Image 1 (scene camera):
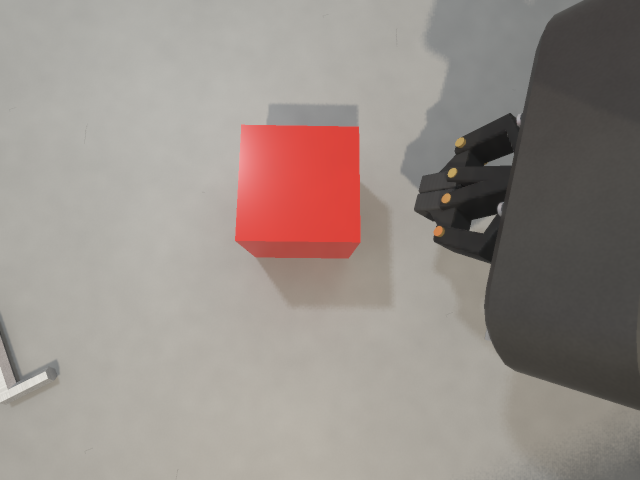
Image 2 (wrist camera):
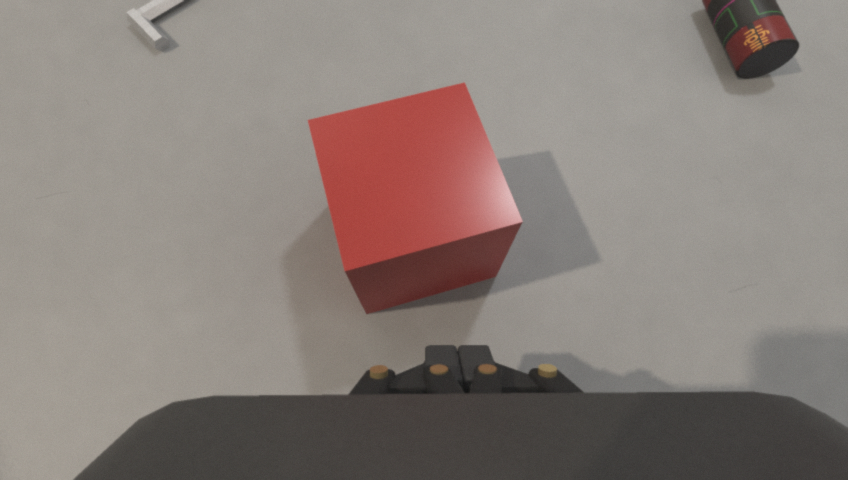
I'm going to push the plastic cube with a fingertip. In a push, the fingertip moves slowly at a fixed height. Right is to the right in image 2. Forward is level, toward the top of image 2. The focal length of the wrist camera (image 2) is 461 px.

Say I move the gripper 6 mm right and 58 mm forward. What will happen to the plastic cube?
It slides, and turns counterclockwise by about 20° (seen from above).

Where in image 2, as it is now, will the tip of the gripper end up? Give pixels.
[470, 194]

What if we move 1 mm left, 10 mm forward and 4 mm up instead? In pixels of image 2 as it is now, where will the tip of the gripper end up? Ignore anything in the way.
[452, 331]

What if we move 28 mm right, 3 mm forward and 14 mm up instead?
[563, 350]

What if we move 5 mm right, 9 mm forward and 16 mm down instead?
[468, 345]
